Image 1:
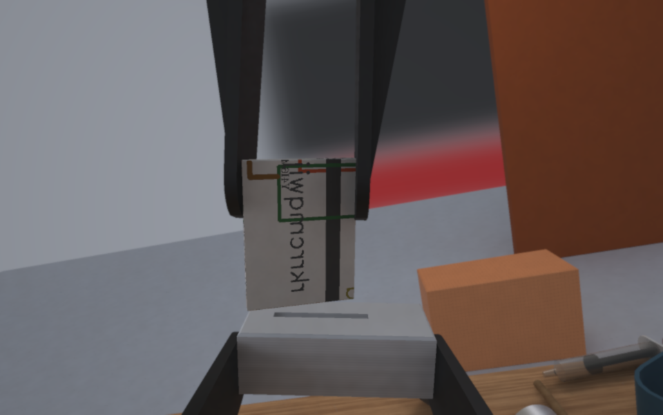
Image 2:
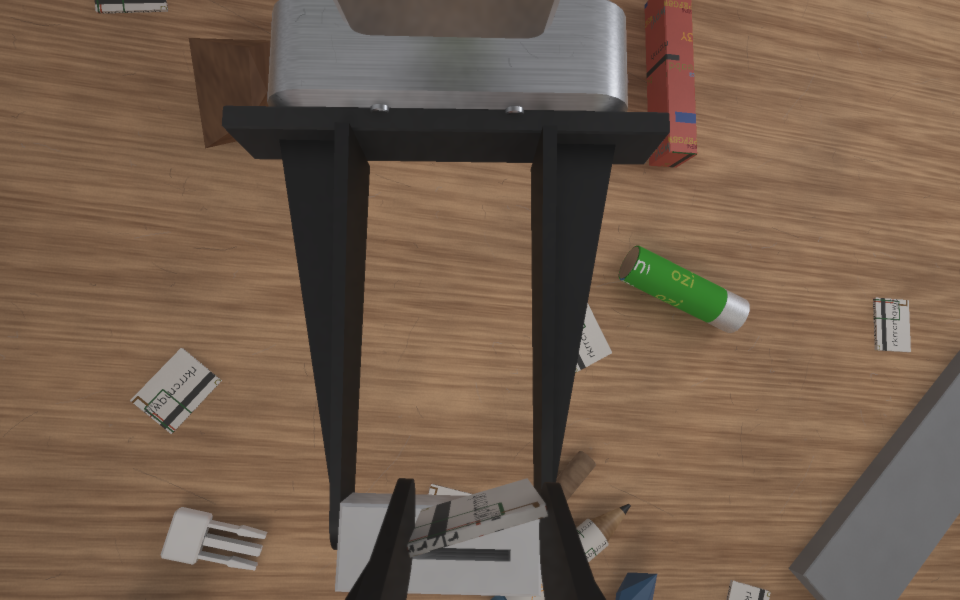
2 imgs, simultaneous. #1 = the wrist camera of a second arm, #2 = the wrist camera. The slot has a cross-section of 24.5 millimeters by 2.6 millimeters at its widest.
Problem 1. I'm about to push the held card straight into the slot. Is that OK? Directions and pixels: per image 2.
Not yet. Roll the held card 17 degrees clockwise, as seen from its back end. Move the held card 4.1 mm left and 13.9 mm toward the bottom of the picture. Then guide it straight in.
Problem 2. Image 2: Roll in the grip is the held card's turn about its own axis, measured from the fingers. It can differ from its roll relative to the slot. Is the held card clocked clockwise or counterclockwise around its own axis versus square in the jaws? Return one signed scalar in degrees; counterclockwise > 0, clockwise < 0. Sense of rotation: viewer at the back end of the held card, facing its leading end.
17
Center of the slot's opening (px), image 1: (320, 315)
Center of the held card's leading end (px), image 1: (301, 303)
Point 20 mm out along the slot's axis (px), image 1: (321, 241)
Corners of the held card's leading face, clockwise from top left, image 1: (246, 307), (351, 295), (353, 299), (247, 311)
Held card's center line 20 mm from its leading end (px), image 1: (300, 215)
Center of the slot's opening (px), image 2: (457, 554)
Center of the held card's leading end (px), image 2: (475, 498)
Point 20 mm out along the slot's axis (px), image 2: (455, 580)
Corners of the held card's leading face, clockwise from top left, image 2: (421, 509), (527, 478), (529, 487), (423, 519)
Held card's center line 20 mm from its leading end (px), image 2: (477, 516)
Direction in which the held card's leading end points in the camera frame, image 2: [-0.02, 0.16, 0.99]
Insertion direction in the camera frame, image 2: [-0.02, 0.16, 0.99]
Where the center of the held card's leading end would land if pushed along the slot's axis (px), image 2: (475, 491)
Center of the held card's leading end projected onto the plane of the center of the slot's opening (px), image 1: (301, 343)
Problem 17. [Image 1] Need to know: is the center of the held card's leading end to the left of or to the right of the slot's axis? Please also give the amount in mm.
4.7 mm left
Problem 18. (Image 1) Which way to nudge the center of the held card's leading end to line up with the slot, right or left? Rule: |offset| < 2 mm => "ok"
Right
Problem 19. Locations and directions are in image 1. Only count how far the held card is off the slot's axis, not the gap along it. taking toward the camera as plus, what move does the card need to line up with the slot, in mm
-13.8 mm
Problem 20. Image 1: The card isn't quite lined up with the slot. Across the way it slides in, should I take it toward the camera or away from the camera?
away
